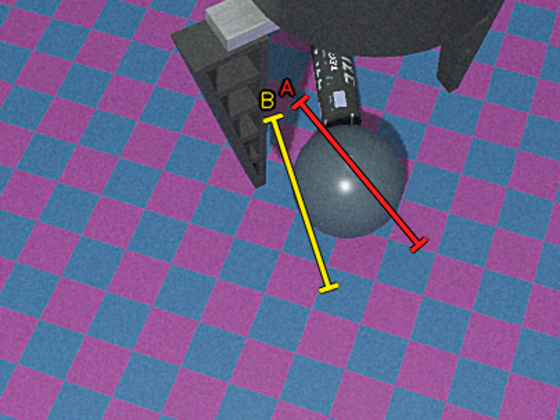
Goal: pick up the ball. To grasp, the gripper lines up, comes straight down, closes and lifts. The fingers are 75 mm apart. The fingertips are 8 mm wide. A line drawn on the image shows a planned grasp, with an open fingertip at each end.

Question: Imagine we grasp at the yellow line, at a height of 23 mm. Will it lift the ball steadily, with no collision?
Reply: No
